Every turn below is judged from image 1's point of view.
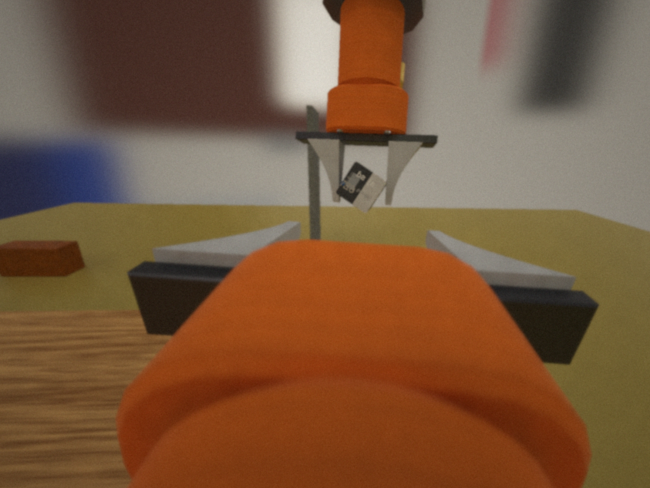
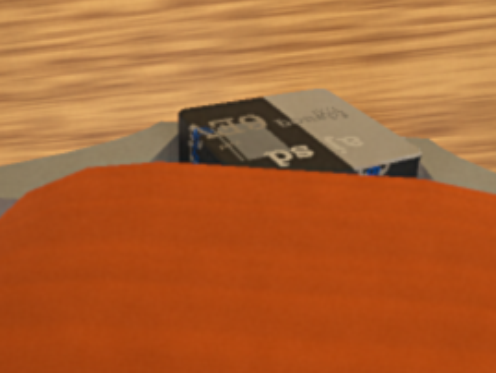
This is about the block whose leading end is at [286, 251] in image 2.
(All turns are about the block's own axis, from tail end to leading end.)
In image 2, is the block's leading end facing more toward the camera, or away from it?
away
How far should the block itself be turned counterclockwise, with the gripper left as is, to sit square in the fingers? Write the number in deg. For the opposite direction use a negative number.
+31
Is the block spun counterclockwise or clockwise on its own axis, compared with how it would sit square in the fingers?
clockwise
